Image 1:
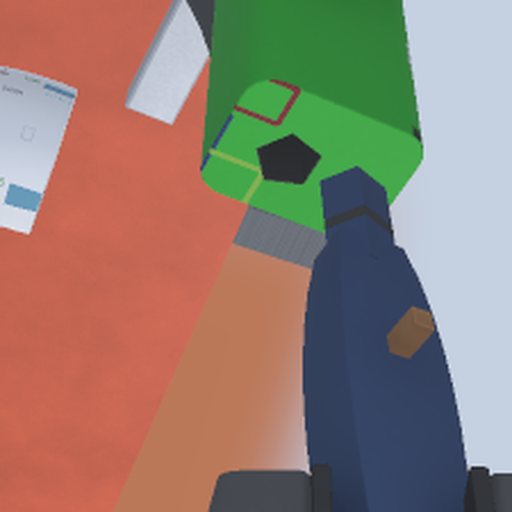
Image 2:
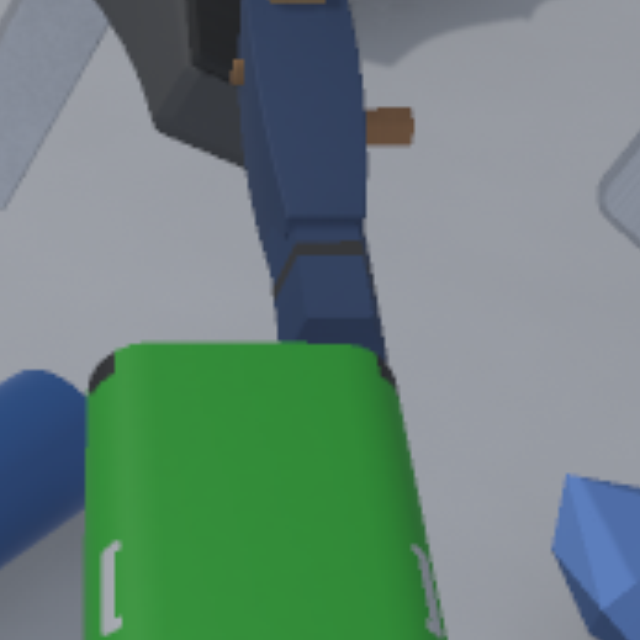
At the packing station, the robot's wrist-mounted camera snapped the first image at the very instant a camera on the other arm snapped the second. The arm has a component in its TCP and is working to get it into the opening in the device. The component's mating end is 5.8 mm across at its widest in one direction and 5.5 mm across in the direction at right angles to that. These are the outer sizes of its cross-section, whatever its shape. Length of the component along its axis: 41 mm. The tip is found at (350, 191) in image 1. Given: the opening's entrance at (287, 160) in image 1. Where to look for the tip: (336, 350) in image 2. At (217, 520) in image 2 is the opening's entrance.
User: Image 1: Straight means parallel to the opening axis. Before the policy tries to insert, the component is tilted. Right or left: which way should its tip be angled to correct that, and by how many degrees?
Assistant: Right, 3 degrees
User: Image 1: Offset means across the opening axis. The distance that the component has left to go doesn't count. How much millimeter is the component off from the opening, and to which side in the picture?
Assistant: 6 mm to the right
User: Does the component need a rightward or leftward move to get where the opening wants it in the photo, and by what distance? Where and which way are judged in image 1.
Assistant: Leftward, 6 mm
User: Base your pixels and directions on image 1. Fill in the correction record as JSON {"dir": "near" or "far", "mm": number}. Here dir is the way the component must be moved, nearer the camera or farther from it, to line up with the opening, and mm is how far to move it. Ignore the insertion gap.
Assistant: {"dir": "far", "mm": 5}
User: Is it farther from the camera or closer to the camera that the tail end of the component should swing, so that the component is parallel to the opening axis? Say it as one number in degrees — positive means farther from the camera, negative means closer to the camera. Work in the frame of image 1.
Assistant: -2
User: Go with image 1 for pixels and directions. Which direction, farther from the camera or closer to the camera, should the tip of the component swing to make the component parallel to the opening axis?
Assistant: farther
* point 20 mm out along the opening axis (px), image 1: (287, 309)
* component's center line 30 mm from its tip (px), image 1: (389, 481)
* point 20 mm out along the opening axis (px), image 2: (198, 282)
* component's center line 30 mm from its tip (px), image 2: (290, 42)
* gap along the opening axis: 1.1 cm
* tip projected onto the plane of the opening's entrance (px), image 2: (358, 483)
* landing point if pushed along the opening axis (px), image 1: (345, 119)
